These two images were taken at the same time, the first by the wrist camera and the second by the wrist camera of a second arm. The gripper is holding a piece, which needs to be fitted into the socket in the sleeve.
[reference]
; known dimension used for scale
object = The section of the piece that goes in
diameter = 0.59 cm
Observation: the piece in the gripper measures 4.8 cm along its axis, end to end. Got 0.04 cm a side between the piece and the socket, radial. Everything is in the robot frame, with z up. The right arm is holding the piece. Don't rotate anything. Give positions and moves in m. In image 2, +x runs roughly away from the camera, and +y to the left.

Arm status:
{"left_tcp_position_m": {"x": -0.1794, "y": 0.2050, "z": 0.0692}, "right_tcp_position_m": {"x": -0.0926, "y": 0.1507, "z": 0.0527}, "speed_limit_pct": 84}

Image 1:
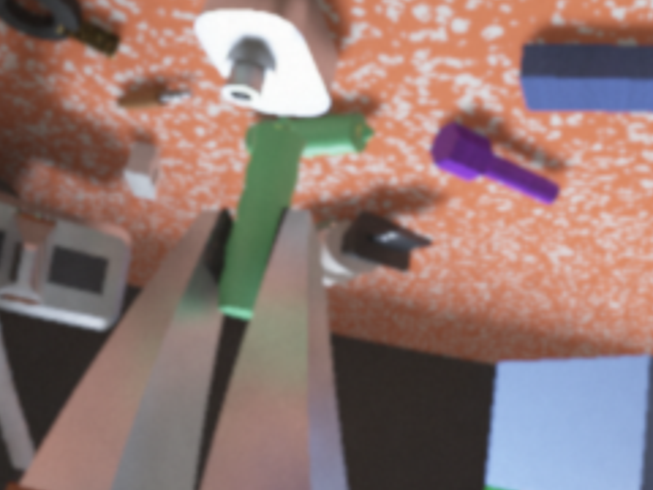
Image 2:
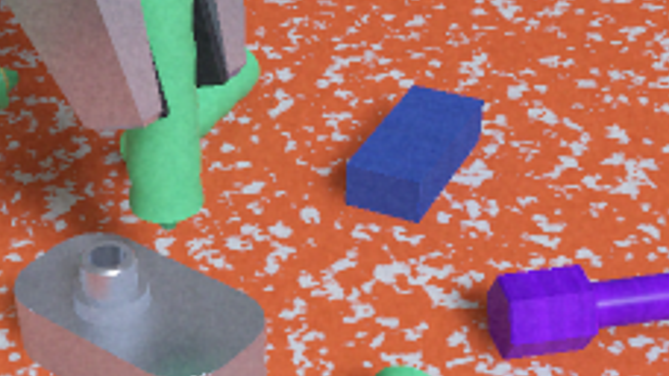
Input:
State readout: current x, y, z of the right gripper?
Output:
{"x": -0.0926, "y": 0.1507, "z": 0.0527}
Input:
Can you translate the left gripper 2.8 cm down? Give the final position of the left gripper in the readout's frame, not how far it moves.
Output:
{"x": -0.1794, "y": 0.2050, "z": 0.0412}
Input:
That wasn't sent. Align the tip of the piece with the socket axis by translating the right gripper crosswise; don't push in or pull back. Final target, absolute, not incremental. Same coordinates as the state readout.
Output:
{"x": -0.0974, "y": 0.1618, "z": 0.0527}
